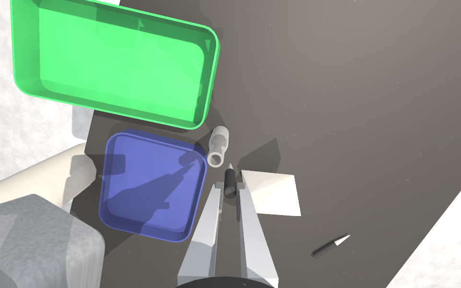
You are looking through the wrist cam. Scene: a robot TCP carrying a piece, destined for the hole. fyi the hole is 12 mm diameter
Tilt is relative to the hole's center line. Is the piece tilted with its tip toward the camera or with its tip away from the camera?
It's tilted 3° with its tip away from the camera.
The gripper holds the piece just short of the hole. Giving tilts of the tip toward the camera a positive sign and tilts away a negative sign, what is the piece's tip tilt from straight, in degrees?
-3°
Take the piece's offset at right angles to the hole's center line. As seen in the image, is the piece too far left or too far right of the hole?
Too far right
